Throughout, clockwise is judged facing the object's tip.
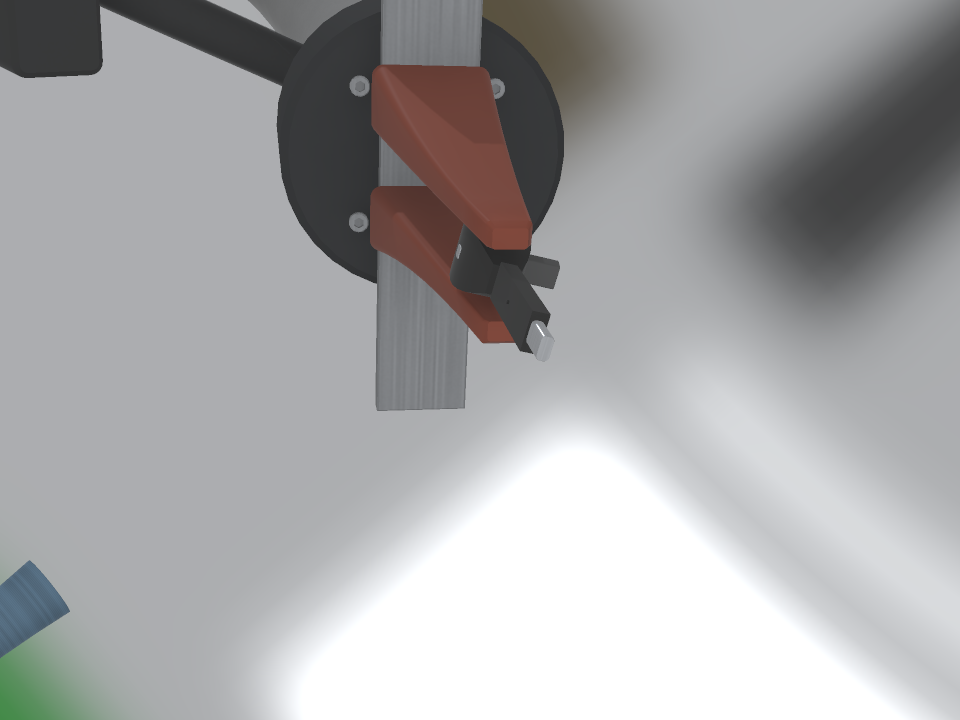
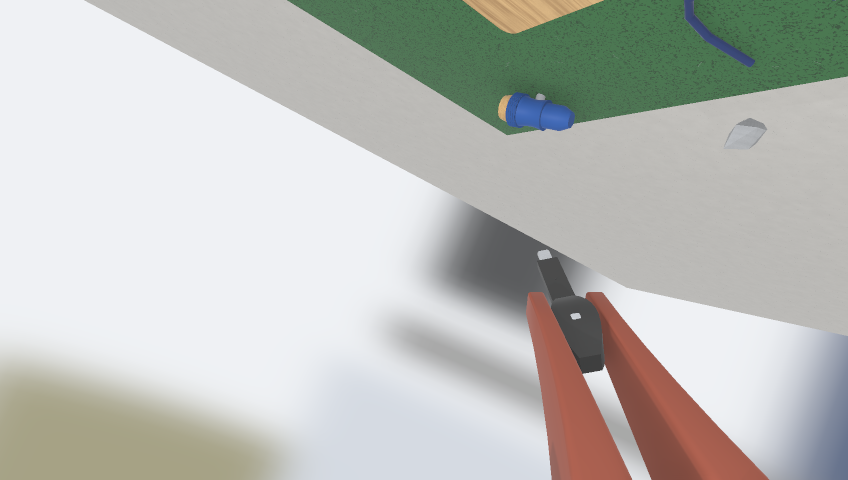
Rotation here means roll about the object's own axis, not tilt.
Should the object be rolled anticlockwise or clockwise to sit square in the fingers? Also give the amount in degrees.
13° anticlockwise
